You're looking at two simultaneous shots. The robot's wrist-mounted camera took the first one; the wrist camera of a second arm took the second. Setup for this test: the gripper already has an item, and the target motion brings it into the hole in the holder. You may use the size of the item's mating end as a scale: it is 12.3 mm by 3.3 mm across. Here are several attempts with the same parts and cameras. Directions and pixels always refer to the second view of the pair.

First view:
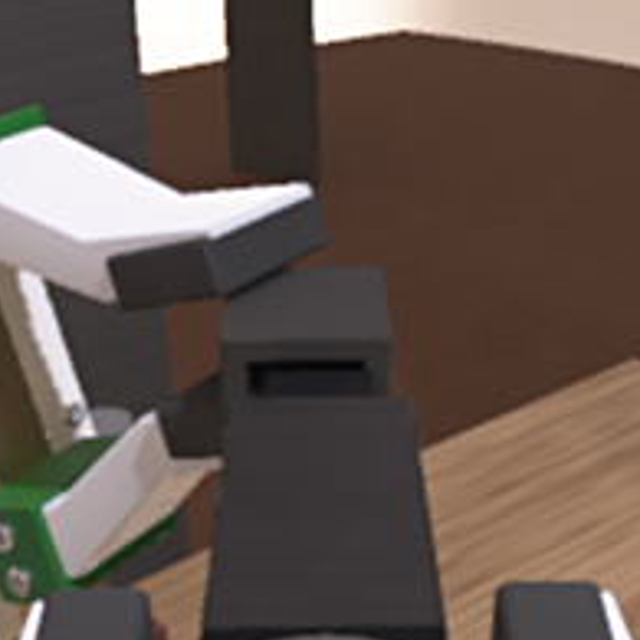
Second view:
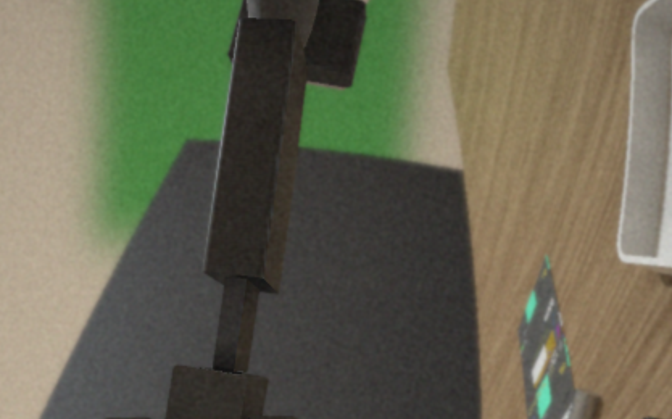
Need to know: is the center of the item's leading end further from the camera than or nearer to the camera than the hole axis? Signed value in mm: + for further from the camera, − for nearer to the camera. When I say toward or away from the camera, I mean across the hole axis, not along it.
2
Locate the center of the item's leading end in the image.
(231, 370)
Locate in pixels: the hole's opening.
(225, 371)

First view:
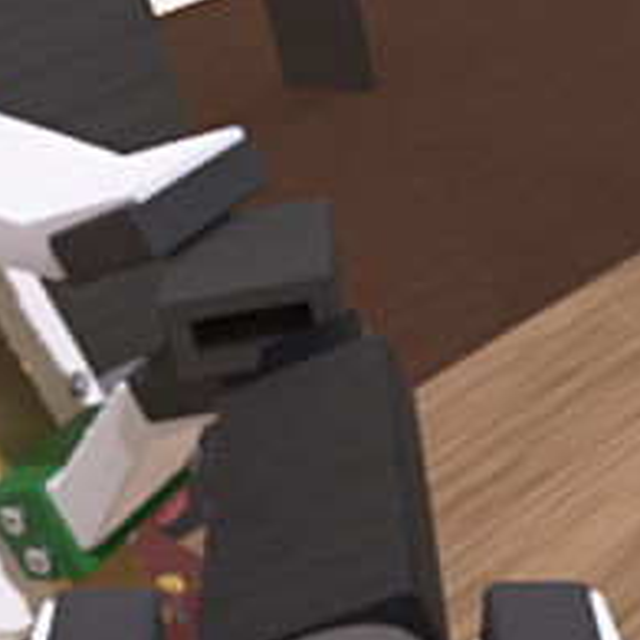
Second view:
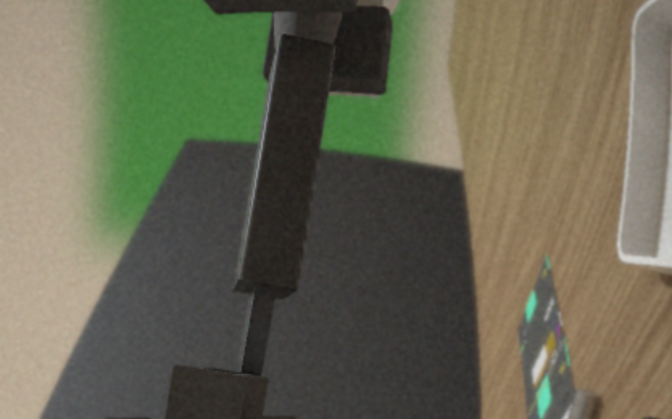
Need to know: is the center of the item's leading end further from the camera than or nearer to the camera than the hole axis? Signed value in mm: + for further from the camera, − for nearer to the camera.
6
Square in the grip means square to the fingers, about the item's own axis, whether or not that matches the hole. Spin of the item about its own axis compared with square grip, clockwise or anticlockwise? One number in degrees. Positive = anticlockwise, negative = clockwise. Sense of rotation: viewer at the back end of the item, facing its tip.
24.1
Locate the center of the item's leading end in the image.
(248, 372)
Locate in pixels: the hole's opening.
(225, 371)

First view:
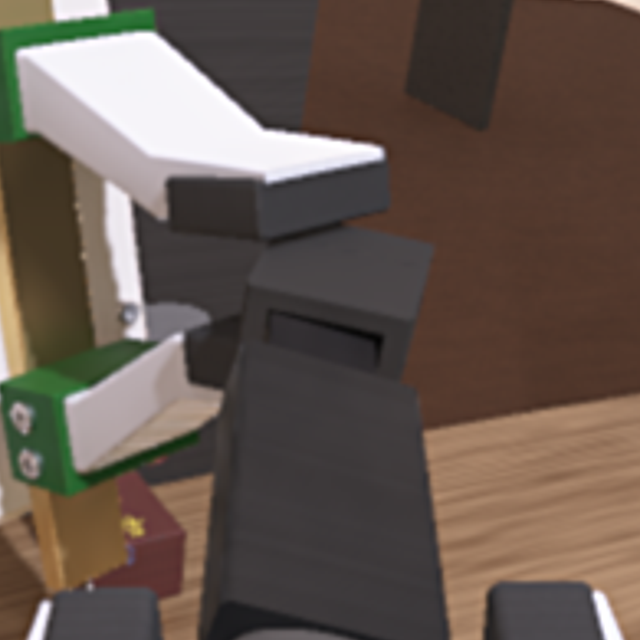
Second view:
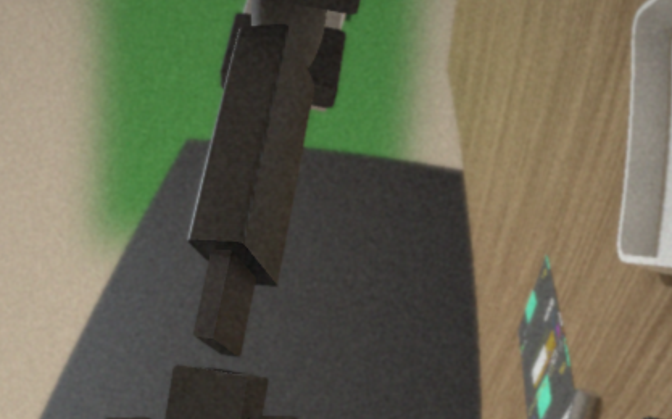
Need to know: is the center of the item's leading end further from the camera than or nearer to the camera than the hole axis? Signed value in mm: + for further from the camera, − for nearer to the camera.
0
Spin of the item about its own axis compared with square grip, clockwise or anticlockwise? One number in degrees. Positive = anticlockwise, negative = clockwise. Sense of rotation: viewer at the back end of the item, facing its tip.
-19.7
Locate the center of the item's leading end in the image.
(217, 347)
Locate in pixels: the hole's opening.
(225, 371)

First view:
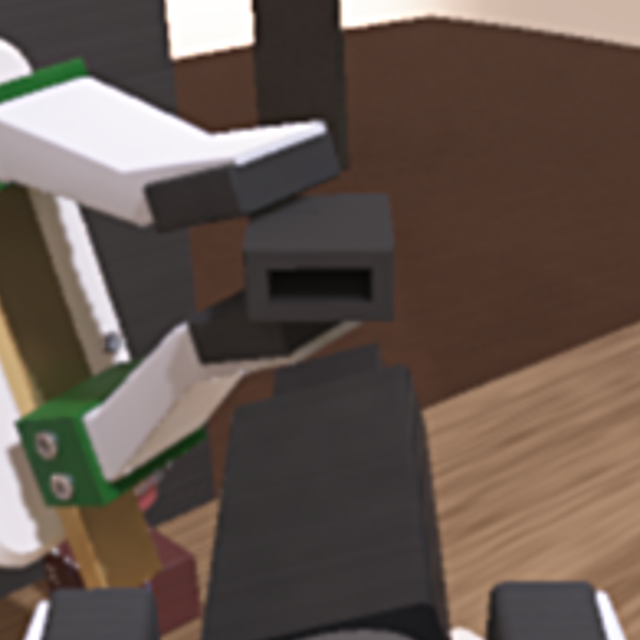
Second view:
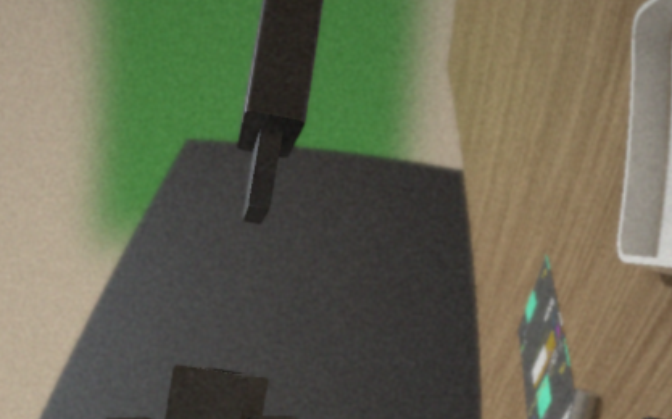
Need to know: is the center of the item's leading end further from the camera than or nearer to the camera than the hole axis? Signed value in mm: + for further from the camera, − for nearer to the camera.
2
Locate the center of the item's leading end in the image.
(255, 216)
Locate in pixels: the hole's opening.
(225, 371)

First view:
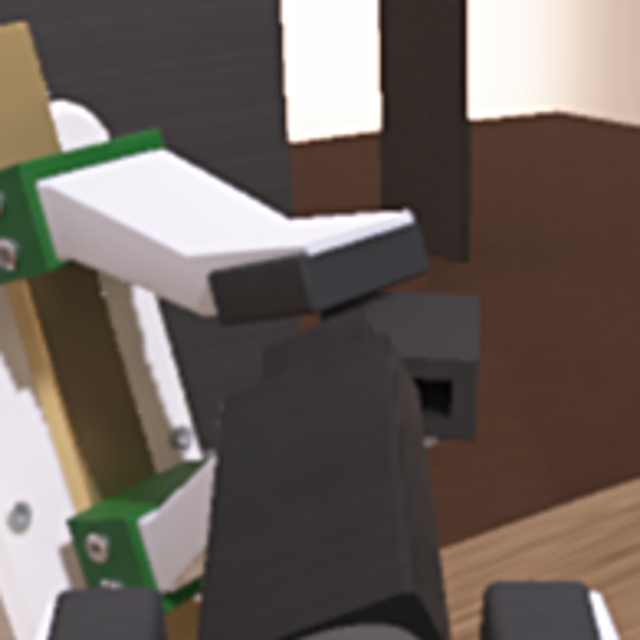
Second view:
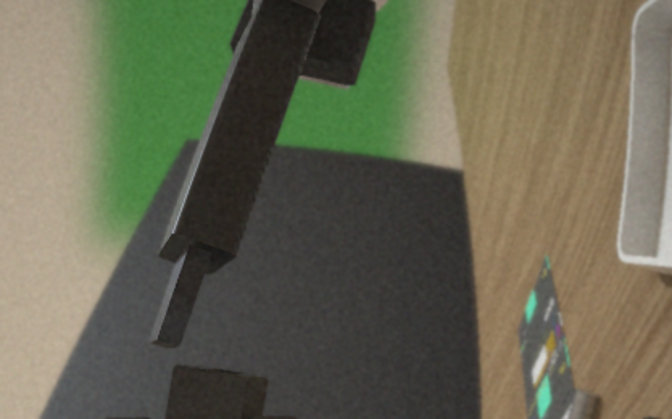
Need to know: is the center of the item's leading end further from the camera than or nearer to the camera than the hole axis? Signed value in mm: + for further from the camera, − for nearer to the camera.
-6
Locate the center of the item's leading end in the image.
(163, 344)
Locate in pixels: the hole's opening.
(225, 371)
